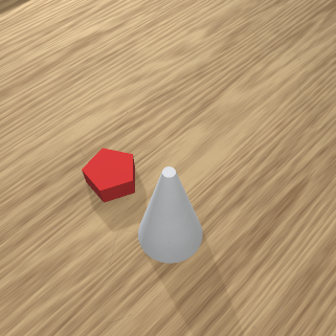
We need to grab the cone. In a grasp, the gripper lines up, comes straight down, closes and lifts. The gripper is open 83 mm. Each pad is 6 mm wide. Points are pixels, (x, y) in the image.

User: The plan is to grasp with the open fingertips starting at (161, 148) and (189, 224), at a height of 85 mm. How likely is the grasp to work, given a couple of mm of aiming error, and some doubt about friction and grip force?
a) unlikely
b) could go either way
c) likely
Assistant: b
